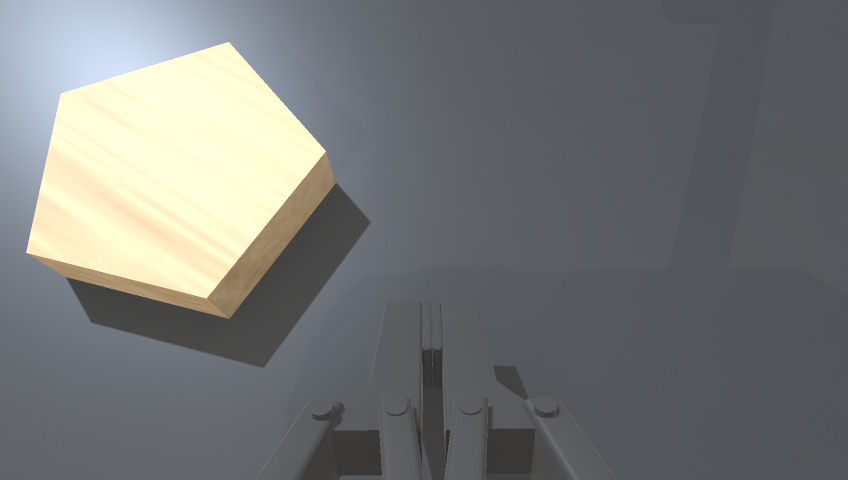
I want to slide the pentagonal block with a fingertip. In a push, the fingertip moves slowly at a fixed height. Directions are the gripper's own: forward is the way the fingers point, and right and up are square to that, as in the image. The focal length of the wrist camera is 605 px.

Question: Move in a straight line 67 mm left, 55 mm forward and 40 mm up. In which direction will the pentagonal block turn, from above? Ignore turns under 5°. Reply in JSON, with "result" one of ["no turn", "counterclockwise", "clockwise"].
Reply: {"result": "counterclockwise"}

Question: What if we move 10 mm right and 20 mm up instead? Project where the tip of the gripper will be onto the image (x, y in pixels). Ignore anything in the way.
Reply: (471, 256)
